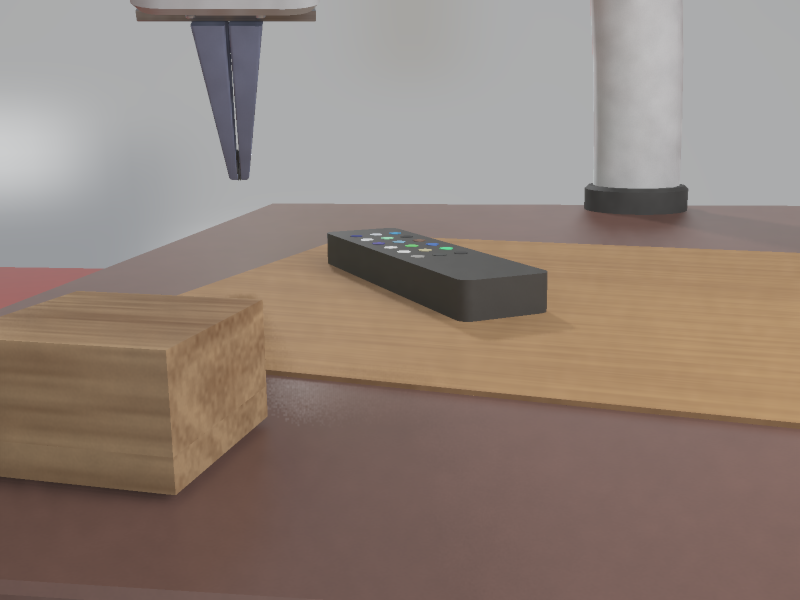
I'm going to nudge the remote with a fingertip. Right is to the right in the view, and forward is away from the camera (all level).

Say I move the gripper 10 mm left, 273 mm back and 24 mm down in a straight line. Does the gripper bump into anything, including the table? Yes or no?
Yes
